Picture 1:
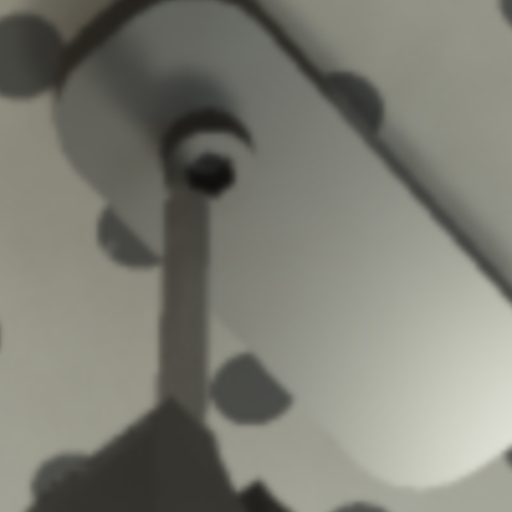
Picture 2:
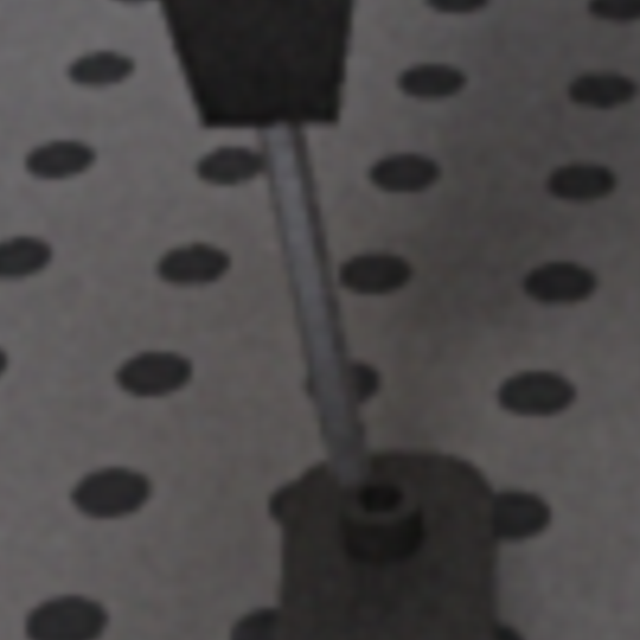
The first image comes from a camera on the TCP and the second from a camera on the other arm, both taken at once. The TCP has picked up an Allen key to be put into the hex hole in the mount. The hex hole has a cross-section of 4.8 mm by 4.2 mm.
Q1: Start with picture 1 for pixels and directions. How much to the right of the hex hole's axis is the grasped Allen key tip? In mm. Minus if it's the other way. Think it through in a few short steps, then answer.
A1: Leading end at (188, 206), hex hole at (210, 175)
Gap along the axis ≈ 2.9 mm
Pushed straight in, it lands at (185, 192)
Its miss has a component of 27.5 px left
Scale that way ≈ 11.56 px/mm
Offset = 27.5 / 11.56 = 2.4 mm
So: -2.4

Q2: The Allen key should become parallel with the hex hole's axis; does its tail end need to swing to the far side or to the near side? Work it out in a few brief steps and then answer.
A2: If it were straight, the Allen key would be seen about 26° from end-on
It's seen about 30° from end-on
Its tail end leans 30 - 26 = 4° to the far side, so its leading end points to the near side
So: near side

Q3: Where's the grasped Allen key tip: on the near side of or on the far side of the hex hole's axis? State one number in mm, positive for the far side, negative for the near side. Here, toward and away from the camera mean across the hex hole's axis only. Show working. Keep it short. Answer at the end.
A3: Picture 1: leading end at (188, 206), hex hole at (210, 175)
Picture 2: leading end at (351, 473), hex hole at (380, 497)
Let g be the gap along the axis, d the offset away from picture 1's camera, and s the offset to the right in picture 1
s ≈ -2.4 mm
In picture 1 it looks 2.3 mm out along the axis: 0.43 g + 0.9 d + 0.01 s = 2.3
In picture 2 it looks 2.5 mm out along the axis: 0.79 g - 0.52 d - 0.34 s = 2.5
Solving: g = 2.9 mm, d = 1.2 mm
So: 1.2

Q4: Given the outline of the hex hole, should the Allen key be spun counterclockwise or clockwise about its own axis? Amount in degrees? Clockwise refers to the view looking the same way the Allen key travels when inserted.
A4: Can't tell exactly from this view: somewhere between 22 degrees clockwise and 6 degrees counterclockwise. I'd look again from closer, or from another side.

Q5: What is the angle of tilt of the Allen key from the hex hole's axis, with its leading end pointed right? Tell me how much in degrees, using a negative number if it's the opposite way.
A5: 5

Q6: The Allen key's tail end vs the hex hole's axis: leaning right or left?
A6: left
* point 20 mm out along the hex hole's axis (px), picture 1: (230, 279)
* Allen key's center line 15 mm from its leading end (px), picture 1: (185, 297)
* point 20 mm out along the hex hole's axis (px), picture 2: (369, 330)
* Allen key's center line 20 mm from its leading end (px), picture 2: (316, 306)
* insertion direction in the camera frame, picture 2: [-0.03, 0.71, 0.70]
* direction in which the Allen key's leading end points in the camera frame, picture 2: [0.08, 0.70, 0.71]
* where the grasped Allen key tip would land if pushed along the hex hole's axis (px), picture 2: (353, 497)

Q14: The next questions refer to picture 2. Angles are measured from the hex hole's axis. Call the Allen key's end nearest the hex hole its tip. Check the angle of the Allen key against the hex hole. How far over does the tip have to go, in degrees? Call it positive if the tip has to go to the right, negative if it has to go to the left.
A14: -6°

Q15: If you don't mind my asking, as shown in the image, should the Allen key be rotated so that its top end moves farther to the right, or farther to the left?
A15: Its top end should move 6° farther to the right.
